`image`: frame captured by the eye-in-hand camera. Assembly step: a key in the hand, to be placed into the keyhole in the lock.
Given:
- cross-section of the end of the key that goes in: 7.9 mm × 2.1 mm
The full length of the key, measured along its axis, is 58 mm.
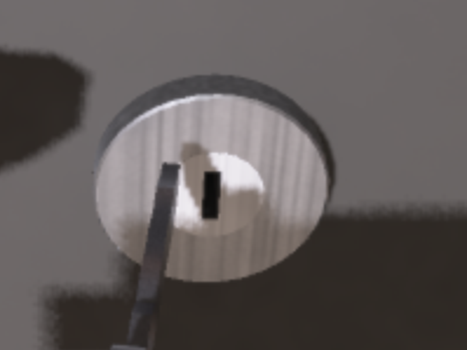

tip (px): [171, 170]
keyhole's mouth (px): [211, 195]
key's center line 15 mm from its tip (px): [155, 260]
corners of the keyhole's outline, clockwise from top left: [204, 170], [221, 171], [218, 219], [201, 219]
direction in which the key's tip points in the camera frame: [0.14, -0.69, 0.71]
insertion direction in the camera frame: [-0.02, -0.61, 0.79]
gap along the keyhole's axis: 8.0 mm
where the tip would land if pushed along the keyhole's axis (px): [169, 132]

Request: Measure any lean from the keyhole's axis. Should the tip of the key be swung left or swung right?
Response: It should be swung left.

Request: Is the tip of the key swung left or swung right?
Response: It's swung right.

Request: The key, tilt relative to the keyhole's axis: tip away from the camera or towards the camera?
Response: towards

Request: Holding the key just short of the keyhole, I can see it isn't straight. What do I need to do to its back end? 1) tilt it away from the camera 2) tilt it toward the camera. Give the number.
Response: 2

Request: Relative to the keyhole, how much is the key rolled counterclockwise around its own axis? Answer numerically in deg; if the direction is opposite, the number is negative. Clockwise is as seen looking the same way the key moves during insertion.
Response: 0

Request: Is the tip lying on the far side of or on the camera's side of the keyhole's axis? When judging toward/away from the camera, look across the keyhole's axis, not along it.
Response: camera's side

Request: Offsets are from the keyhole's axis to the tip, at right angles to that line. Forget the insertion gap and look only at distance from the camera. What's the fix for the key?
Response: Move it away from the camera.
